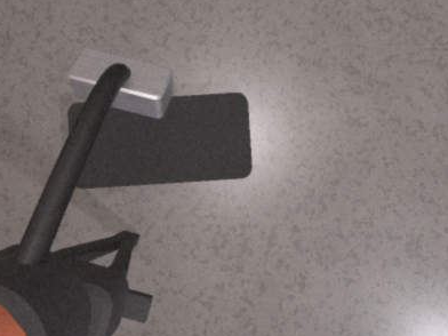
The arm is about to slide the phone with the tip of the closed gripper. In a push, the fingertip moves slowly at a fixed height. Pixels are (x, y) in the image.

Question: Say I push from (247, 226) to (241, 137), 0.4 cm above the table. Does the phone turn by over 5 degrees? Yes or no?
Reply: Yes
